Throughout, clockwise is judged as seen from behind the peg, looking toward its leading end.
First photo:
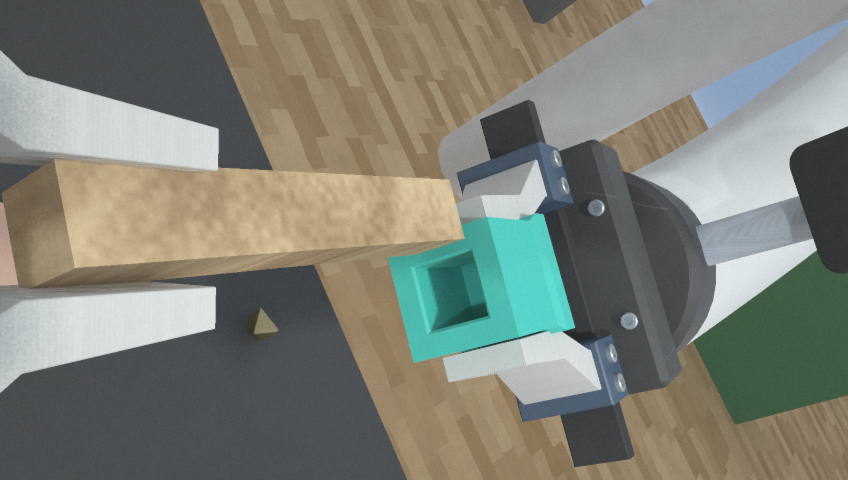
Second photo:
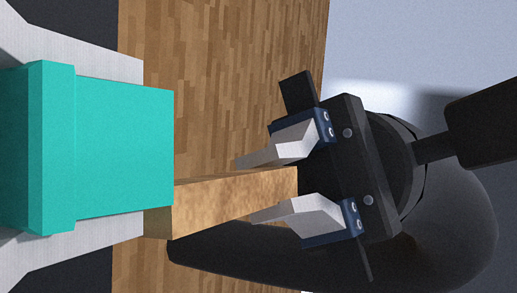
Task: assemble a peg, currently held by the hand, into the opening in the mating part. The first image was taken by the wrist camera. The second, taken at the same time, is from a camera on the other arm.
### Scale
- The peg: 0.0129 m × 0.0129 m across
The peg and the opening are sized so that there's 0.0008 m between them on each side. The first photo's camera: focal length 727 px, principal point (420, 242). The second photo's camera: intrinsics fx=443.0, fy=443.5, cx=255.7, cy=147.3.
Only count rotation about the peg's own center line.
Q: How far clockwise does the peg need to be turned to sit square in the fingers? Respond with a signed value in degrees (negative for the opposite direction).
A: 17
